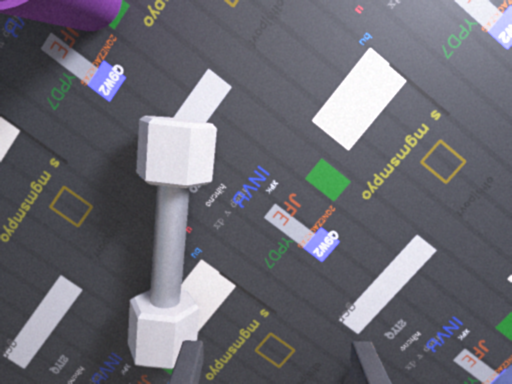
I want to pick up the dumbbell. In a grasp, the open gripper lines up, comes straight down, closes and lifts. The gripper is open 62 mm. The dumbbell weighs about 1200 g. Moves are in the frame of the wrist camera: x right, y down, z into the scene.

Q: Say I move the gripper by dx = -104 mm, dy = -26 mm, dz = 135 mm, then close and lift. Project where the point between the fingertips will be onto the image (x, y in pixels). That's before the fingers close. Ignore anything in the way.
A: (133, 244)

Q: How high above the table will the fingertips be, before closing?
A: 27 mm

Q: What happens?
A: A finger hits the dumbbell on the way in.

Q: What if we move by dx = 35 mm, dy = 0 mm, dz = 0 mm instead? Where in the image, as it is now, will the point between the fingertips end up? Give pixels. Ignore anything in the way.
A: (359, 351)

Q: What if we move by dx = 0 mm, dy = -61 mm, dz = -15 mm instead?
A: (278, 207)

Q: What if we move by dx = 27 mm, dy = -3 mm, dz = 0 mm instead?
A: (339, 343)
